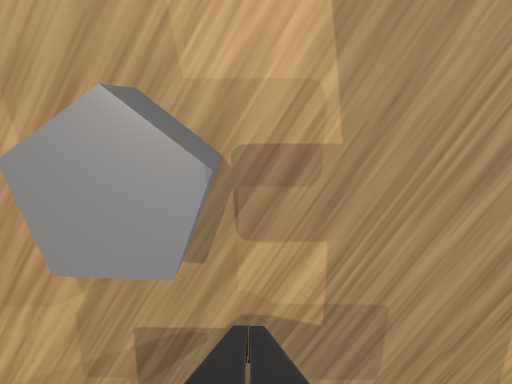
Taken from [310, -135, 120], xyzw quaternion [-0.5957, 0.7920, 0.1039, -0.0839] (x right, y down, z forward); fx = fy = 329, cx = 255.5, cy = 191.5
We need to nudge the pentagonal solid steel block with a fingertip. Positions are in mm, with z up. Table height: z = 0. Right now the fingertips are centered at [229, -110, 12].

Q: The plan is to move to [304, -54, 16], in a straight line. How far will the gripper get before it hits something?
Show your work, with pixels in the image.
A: Path of the gripper's tip: [248, 329] to [18, 192]
Height above the table: 12 mm to 16 mm
After 43 mm, a finger hits the pentagonal solid steel block at [167, 280].
Answer: About 43 mm

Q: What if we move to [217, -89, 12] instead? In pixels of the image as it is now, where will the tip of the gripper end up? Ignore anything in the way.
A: [206, 367]

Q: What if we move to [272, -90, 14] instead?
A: [159, 247]

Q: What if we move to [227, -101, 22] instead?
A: [226, 360]
